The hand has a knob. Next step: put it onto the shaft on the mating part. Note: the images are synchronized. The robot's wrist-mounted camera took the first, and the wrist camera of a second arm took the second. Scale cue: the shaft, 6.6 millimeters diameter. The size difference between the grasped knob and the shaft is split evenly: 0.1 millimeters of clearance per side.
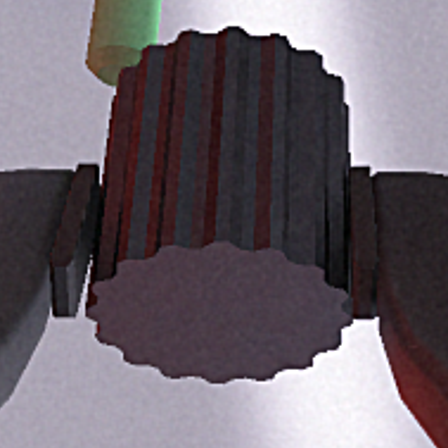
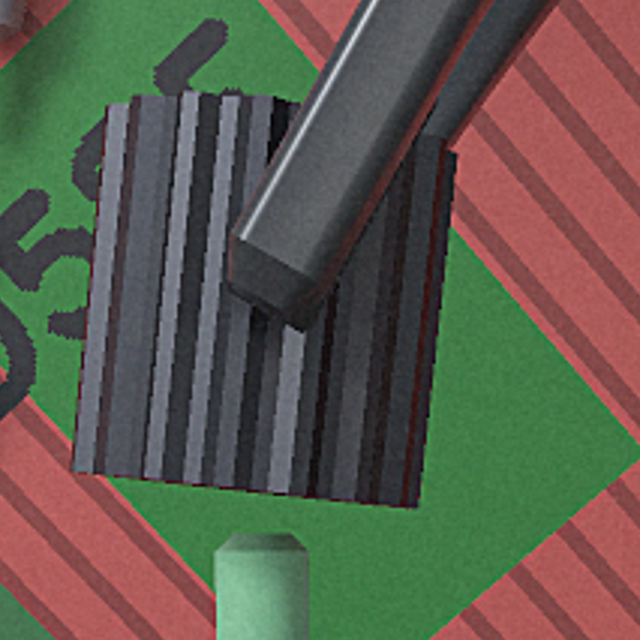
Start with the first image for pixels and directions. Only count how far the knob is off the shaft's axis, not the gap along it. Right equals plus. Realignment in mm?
-10.9 mm

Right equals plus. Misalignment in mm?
10.9 mm

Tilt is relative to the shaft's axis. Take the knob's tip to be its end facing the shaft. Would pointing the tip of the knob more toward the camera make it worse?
No

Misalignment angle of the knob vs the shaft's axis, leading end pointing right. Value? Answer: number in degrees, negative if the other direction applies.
0

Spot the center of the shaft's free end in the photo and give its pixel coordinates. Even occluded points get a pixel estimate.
(118, 76)

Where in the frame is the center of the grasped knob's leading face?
(231, 104)

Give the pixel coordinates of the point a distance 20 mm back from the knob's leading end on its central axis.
(221, 292)

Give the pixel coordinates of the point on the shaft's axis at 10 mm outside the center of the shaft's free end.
(106, 168)

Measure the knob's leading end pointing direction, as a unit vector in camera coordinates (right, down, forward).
[0.00, -0.69, 0.72]

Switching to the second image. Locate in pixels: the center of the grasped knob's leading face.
(244, 490)

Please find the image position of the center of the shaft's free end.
(262, 533)

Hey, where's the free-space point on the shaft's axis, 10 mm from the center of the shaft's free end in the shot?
(262, 389)

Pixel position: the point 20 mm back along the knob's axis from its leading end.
(277, 175)

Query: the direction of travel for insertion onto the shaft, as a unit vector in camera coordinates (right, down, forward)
[0.00, 1.00, 0.05]

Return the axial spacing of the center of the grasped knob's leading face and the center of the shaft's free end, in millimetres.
2.6 mm

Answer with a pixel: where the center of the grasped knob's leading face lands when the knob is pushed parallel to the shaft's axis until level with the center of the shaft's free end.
(245, 530)

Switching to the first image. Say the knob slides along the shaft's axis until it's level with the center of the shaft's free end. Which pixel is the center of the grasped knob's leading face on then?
(232, 81)

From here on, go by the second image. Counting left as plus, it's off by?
1.2 mm

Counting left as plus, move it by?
-1.2 mm
